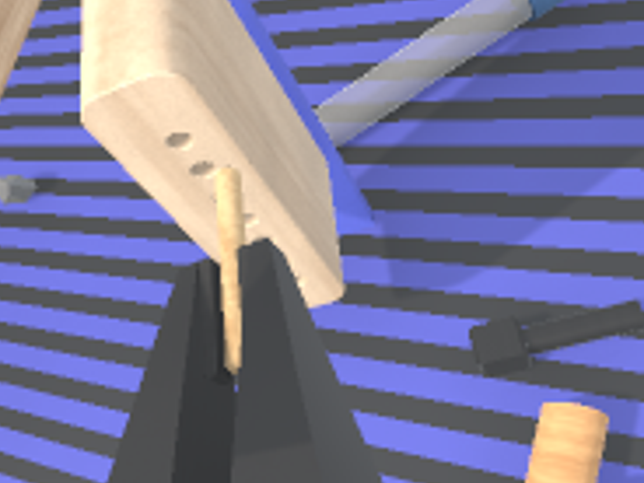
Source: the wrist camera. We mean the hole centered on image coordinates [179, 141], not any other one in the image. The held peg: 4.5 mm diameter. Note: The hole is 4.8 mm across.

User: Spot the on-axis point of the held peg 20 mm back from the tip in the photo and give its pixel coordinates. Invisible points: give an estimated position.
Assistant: (234, 271)
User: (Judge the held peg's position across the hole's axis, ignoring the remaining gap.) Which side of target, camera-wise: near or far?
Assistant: Near.
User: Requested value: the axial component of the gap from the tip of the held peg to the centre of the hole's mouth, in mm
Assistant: 10.5
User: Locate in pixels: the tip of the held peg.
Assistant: (227, 171)
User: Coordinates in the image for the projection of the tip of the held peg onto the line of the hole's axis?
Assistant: (181, 188)
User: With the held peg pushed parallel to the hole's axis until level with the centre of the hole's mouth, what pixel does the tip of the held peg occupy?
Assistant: (224, 124)
